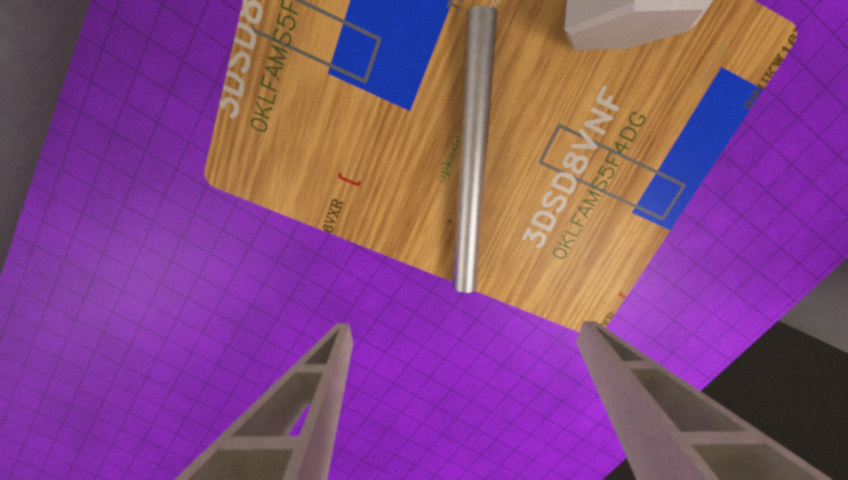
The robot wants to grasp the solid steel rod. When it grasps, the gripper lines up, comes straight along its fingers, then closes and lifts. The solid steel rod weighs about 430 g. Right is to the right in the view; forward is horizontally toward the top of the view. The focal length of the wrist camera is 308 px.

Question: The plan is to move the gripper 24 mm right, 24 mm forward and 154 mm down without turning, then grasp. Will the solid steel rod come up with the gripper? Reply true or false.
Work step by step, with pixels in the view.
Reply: Open fingertips: (429, 185) and (512, 184)
Their height above the table: 7 mm
Way in: clear.
The fingers overlap it by 15 mm from their tips.
Width at the pads: 19 mm
Once gripped, the pads press on it head-on.
Weight: about 430 g
Center of mass: (471, 165)
The pads can hold that.
Answer: true

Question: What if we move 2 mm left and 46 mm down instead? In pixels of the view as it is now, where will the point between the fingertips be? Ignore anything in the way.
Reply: (445, 269)

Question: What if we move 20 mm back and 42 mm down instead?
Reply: (449, 317)
